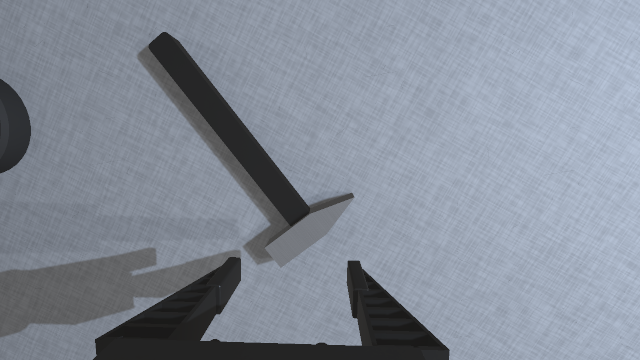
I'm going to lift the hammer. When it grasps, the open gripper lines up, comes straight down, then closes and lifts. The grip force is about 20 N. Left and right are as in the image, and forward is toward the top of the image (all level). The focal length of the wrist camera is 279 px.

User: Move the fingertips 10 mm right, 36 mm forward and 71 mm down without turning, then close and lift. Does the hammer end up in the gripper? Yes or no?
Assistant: No

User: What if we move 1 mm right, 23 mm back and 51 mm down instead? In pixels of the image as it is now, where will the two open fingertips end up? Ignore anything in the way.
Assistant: (261, 267) and (342, 270)

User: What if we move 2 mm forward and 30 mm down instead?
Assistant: (253, 247) and (343, 249)
